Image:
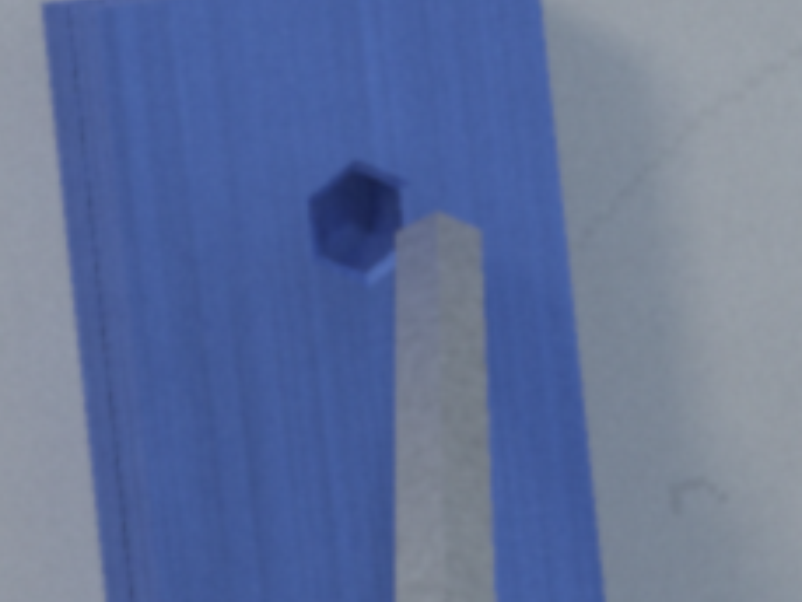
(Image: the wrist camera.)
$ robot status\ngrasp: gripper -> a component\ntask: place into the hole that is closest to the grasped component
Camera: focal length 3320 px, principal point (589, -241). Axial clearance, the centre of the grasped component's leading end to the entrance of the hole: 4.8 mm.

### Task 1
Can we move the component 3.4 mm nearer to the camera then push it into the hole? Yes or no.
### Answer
No. Swing the component's tail end 33 deg toward the top of the picture and 11 deg further from the camera, pivoting on its tip. Then make that move, and guide it straight in.
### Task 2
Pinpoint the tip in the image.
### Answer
(438, 248)
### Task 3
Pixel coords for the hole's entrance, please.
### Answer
(362, 222)
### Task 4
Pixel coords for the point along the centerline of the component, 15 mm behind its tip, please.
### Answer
(441, 398)
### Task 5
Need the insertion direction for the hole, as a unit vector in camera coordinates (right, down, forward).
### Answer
[-0.40, 0.04, 0.92]
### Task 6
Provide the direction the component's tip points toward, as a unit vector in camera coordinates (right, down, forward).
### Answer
[-0.05, -0.44, 0.89]
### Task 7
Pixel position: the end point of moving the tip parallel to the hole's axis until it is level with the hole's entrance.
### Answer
(411, 240)
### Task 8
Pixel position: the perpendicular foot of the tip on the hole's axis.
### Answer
(389, 229)
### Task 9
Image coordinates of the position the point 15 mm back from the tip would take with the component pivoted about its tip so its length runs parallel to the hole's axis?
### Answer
(532, 273)
